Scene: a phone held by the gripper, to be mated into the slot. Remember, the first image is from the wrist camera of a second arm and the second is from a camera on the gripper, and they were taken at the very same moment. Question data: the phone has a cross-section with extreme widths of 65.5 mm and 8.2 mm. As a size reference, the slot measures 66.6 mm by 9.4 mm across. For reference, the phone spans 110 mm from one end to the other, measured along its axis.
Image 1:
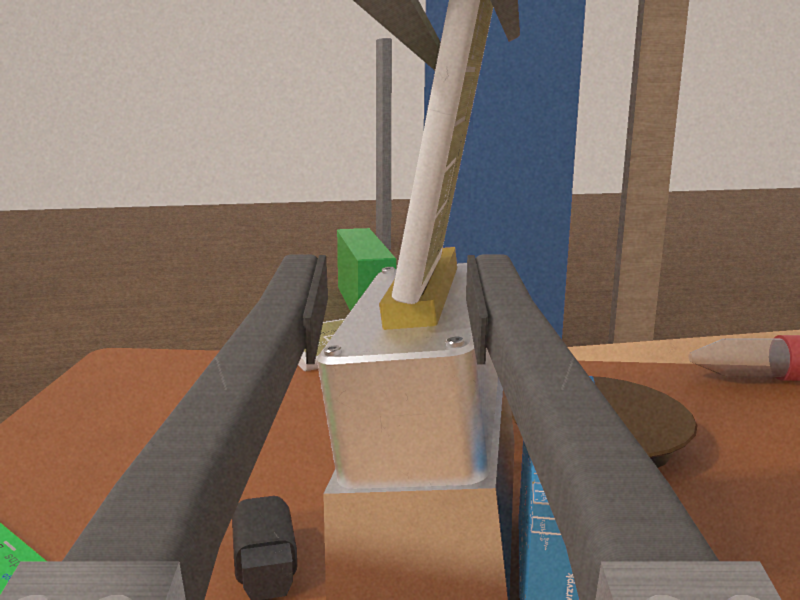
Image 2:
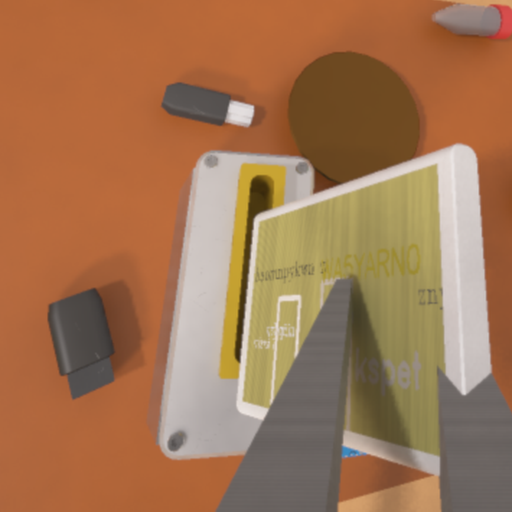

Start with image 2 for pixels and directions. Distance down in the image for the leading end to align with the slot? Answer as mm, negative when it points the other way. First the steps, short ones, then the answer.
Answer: Leading end at (256, 306), slot at (255, 263)
Gap along the axis ≈ 2.7 mm
Pushed straight in, it lands at (255, 306)
Its miss has a component of 43.3 px down in the image
Scale that way ≈ 2.93 px/mm
Offset = 43.3 / 2.93 = 14.8 mm
Final answer: -14.8

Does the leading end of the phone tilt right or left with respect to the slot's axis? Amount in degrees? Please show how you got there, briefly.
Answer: Leading end at (256, 306)
50 mm back along its center line: (326, 303)
If it were straight, that would be at (273, 303)
The difference has a component of 55.0 px right
At about 3.51 px/mm, that's 55.0 / 3.51 = 15.7 mm
Its rear end leans asin(15.7 / 50) = 18° that way, so its leading end points left
Final answer: left, 18°
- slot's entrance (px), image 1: (421, 272)
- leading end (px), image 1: (418, 275)
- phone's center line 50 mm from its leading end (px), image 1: (448, 129)
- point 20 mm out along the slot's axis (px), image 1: (414, 217)
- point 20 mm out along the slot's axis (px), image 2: (261, 258)
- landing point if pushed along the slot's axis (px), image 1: (419, 282)
